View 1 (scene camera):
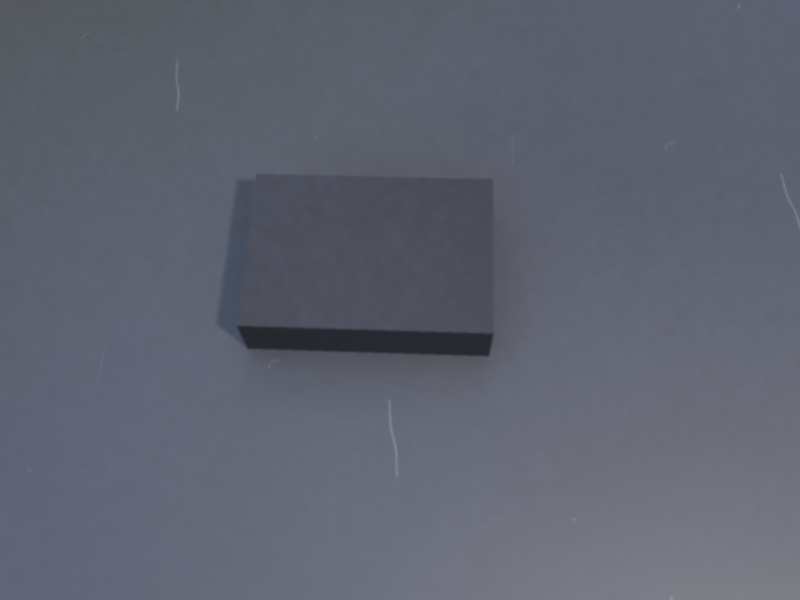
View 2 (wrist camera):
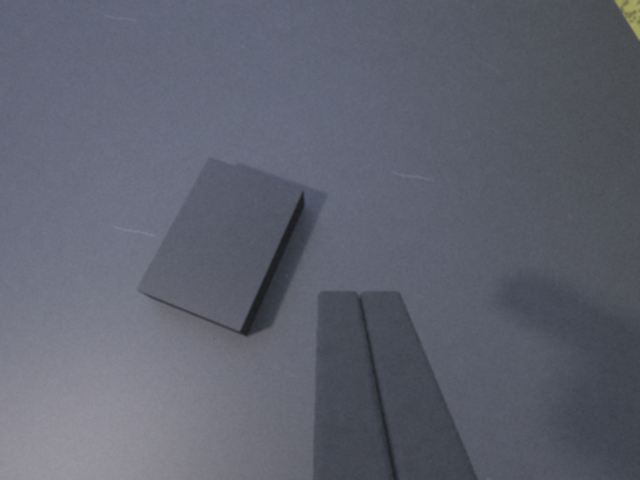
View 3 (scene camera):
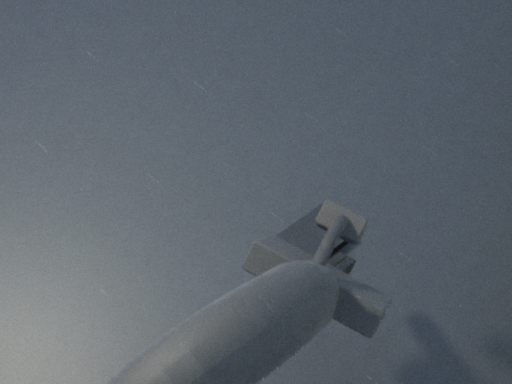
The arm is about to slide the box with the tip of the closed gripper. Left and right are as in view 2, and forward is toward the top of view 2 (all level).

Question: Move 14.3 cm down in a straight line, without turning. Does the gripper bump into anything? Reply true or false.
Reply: true
